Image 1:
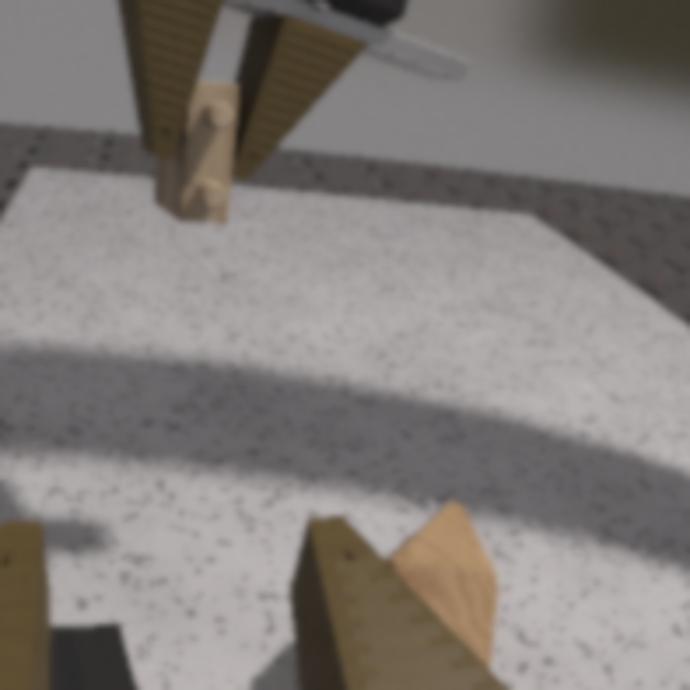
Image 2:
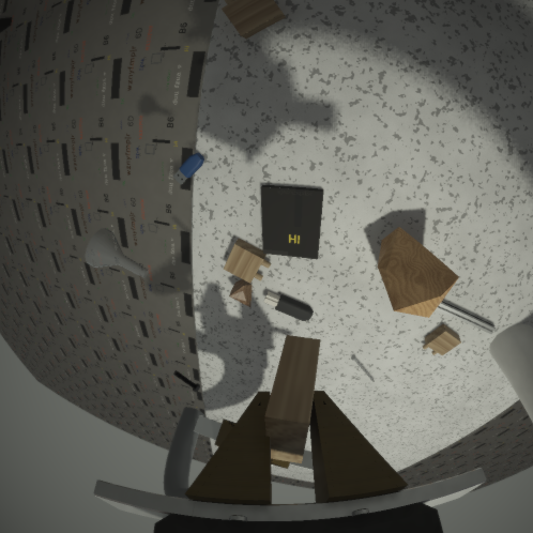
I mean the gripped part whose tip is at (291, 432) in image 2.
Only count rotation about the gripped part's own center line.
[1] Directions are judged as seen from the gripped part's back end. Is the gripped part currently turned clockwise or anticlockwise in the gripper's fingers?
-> clockwise
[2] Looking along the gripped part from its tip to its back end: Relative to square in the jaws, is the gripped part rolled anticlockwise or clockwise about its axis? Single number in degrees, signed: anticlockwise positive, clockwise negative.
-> 12
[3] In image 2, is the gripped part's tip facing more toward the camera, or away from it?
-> away
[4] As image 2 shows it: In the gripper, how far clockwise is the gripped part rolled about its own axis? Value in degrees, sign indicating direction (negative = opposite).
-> 12
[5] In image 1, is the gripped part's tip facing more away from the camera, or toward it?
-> toward
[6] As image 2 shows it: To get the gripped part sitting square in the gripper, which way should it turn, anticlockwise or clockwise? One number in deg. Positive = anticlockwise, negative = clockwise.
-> 12
